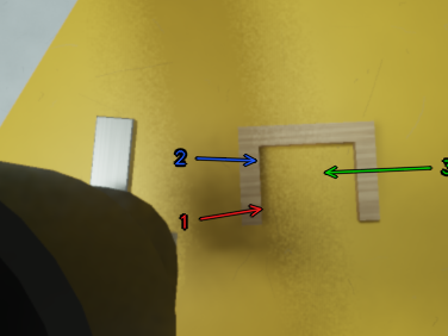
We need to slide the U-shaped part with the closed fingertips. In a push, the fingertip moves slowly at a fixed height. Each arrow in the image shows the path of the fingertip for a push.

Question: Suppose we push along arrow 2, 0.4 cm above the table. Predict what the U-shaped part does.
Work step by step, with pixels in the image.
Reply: The push goes from [196, 158] to [254, 160].
In the image, it goes mostly right.
The center of mass is at [307, 160].
The push's line passes through the center of mass.
Pushing right, through the center of mass, slides it with almost no turn.
Answer: It slides along with almost no turn.
